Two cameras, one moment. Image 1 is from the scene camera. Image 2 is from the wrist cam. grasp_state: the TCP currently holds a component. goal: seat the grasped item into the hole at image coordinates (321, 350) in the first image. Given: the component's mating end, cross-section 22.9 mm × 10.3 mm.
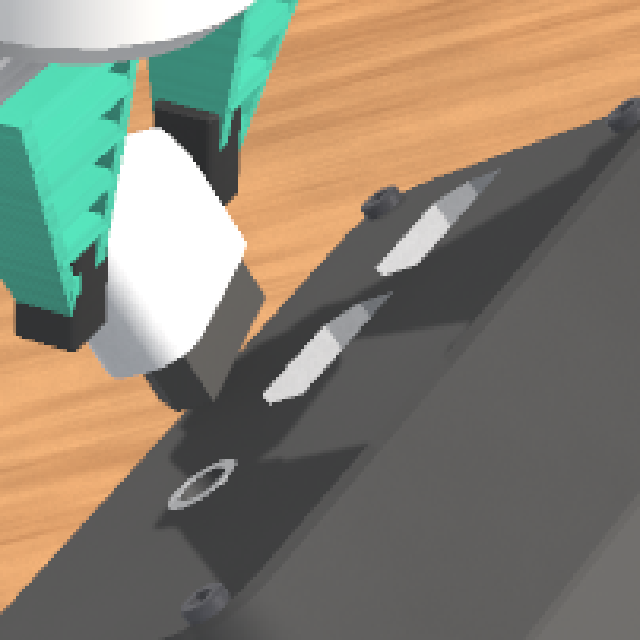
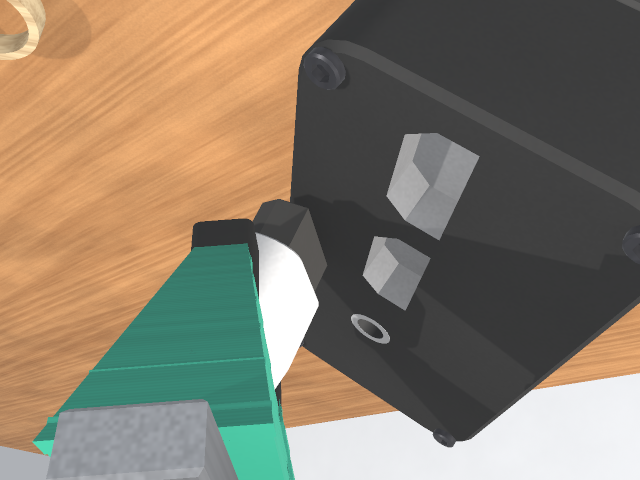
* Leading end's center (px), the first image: (210, 358)
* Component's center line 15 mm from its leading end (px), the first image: (156, 274)
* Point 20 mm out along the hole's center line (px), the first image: (237, 231)
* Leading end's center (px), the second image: (295, 230)
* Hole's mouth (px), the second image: (392, 271)
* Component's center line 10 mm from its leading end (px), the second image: (273, 273)
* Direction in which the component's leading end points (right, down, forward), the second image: [0.41, -0.83, 0.38]
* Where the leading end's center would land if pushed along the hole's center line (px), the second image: (306, 217)
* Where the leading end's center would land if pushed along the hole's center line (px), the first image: (225, 379)

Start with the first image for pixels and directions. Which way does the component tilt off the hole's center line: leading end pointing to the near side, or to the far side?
Far side

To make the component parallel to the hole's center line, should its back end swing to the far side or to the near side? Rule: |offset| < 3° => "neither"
Far side

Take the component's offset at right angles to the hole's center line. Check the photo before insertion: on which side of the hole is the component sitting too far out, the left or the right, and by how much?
The left, 12.8 mm

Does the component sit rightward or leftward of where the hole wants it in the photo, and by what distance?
Leftward, 12.8 mm

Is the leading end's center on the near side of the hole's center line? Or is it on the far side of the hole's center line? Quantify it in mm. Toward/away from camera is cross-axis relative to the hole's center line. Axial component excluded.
15.7 mm to the far side

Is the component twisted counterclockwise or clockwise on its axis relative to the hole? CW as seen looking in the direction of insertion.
Counterclockwise

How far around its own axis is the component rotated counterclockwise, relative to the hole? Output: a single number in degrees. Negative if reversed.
12

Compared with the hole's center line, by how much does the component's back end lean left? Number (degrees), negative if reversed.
-2

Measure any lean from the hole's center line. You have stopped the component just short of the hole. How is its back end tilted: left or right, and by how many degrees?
Right, 2°

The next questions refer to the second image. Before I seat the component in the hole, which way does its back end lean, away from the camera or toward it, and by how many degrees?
Away from the camera, by 4 degrees.

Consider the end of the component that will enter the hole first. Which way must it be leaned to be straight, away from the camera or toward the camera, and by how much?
Away from the camera, 4°
